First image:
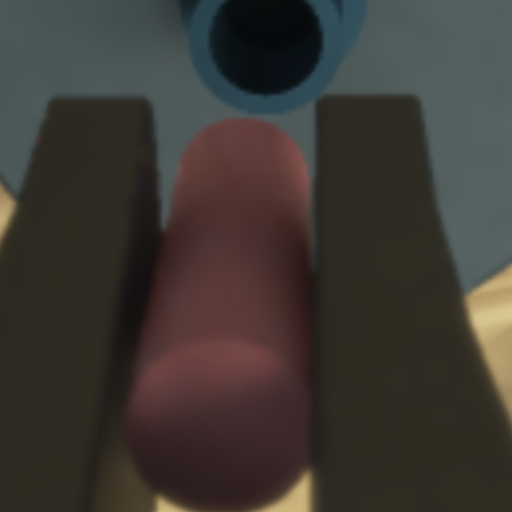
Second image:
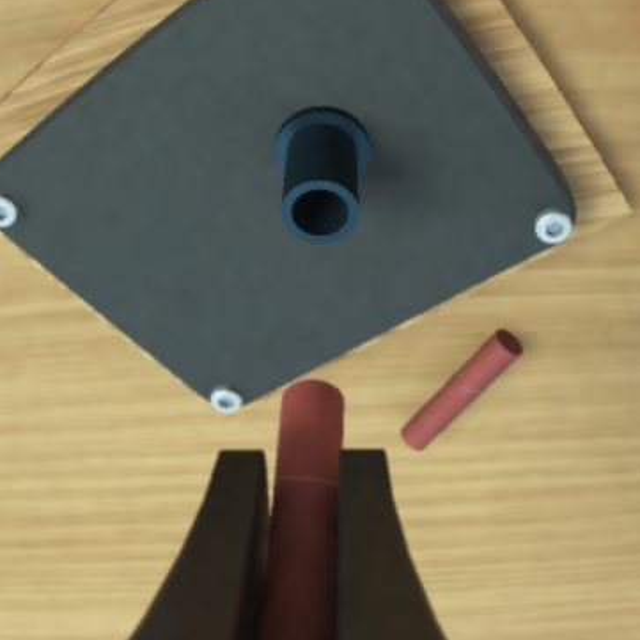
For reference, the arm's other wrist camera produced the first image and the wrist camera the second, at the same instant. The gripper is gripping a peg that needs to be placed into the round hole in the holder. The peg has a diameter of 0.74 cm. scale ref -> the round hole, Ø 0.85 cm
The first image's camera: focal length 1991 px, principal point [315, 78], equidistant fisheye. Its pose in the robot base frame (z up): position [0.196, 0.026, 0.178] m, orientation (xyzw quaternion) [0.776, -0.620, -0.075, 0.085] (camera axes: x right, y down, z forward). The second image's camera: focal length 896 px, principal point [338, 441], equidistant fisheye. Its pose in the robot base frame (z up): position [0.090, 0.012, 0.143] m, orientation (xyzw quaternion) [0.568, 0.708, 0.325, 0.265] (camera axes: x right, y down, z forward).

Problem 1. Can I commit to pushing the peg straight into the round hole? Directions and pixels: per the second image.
Yes. It's lined up and straight, so push it straight in.
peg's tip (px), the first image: [242, 181]
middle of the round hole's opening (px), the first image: [266, 39]
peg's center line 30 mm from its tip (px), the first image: [226, 368]
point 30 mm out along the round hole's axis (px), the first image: [248, 143]
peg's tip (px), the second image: [313, 401]
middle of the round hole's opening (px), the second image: [319, 212]
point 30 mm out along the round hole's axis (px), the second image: [314, 353]
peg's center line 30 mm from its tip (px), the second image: [298, 632]
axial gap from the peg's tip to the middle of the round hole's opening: 38.1 mm
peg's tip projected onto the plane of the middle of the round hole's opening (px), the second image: [319, 212]
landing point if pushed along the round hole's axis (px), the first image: [266, 40]
